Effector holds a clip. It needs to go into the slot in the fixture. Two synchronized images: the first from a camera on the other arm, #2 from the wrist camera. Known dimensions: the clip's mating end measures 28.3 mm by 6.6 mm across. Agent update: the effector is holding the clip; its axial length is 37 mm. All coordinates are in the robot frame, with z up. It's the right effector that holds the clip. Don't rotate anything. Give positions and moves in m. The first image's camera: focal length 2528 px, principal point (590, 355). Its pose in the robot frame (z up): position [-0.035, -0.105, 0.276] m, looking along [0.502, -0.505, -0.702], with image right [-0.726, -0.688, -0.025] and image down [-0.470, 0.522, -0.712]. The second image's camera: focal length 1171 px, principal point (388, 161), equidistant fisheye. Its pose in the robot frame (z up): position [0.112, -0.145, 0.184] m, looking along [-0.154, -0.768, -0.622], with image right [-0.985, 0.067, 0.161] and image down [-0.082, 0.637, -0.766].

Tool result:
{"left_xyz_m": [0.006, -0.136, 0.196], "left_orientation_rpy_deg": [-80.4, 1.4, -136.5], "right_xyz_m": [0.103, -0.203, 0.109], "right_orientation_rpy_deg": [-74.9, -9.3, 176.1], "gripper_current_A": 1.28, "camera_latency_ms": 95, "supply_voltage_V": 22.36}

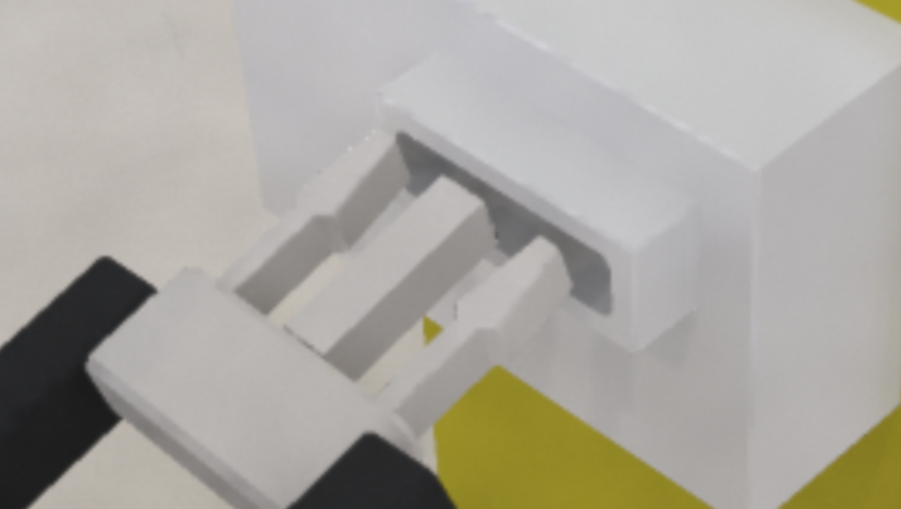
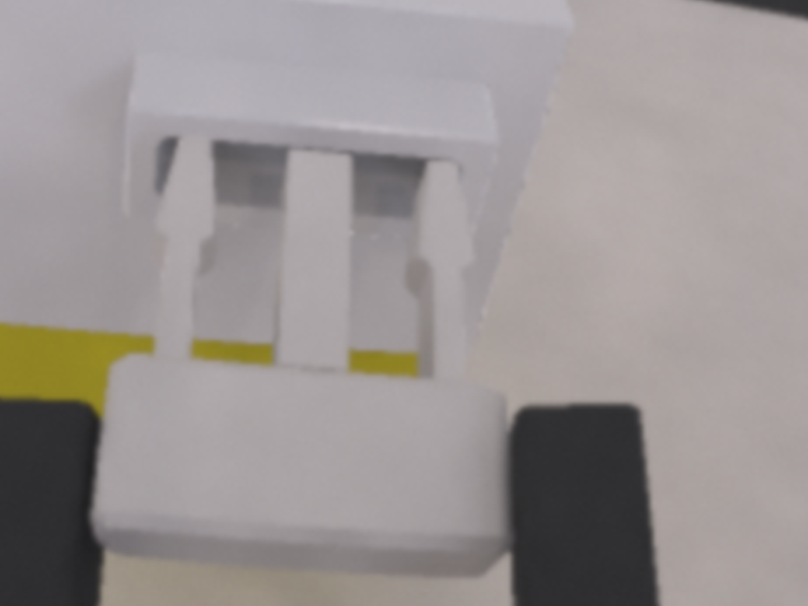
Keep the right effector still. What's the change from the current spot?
[0.000, 0.000, 0.000]

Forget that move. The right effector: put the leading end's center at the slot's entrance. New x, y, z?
[0.103, -0.207, 0.104]
